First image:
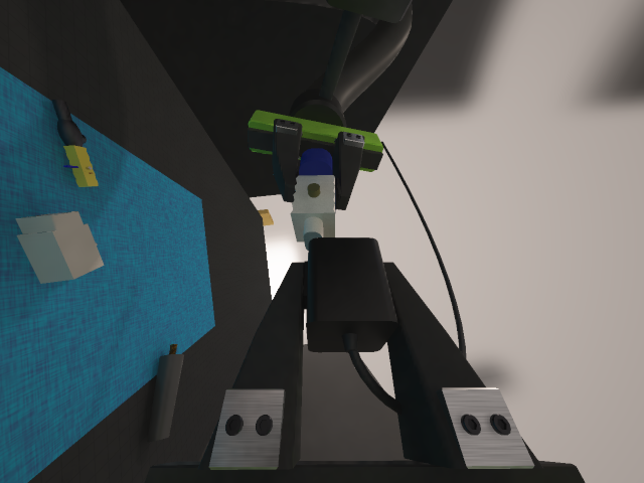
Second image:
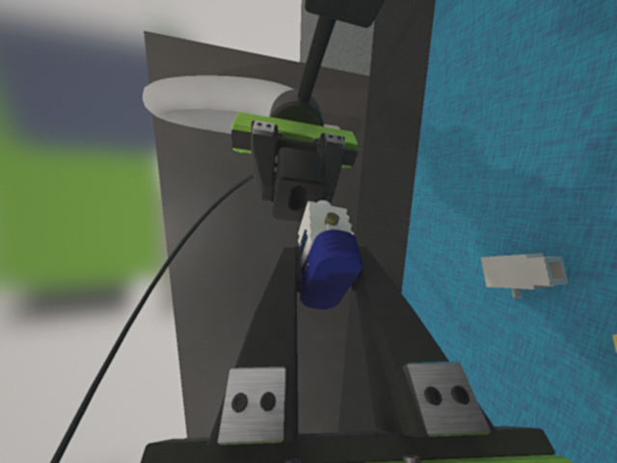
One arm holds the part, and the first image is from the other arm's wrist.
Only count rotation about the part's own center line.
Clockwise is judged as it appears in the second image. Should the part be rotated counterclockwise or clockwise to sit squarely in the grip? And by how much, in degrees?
Counterclockwise, 14 degrees

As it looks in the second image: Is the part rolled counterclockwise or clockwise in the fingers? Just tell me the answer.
Clockwise

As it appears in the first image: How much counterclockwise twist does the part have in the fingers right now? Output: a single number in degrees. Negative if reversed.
14

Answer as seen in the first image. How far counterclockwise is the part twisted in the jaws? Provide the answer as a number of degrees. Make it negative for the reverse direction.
14
